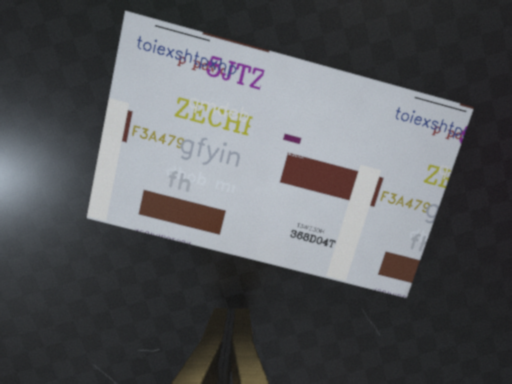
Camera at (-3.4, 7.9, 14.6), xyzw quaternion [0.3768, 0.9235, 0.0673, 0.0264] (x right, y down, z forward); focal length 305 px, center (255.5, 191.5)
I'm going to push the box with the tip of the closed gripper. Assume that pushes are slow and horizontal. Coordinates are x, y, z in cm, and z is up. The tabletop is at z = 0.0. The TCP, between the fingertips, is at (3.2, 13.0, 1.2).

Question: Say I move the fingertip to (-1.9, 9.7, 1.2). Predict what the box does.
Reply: It slides along with almost no turn.

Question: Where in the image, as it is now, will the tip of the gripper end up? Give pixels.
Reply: (258, 199)

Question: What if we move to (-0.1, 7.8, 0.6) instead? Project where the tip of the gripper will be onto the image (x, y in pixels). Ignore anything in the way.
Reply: (203, 195)
